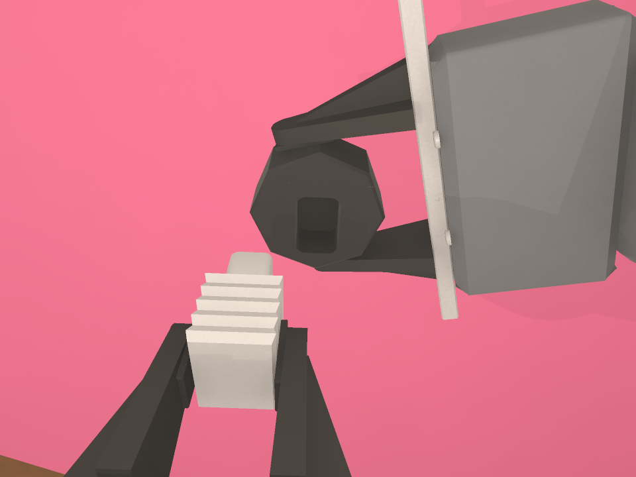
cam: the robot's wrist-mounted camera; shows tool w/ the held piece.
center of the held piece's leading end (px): x=253, y=277
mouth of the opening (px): x=317, y=226
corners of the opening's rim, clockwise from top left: x=295, y=196, x=341, y=198, x=337, y=253, x=295, y=252
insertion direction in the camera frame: [0.02, -0.56, 0.83]
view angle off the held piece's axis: 40 degrees
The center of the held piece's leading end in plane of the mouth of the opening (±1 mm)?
no
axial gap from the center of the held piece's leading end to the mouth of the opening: 22.4 mm
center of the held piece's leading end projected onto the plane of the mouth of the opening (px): x=262, y=233
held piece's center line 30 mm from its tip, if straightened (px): x=236, y=357
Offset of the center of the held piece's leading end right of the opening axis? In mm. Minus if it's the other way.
-17.4
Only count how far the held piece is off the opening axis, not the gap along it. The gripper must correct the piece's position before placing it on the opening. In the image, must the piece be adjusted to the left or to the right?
To the right
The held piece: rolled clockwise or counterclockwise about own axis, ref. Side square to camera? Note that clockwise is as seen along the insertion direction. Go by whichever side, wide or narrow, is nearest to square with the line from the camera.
counterclockwise
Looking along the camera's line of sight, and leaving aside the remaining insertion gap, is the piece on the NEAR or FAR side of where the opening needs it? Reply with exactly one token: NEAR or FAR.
FAR
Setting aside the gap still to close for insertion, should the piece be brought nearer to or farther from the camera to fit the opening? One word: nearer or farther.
nearer
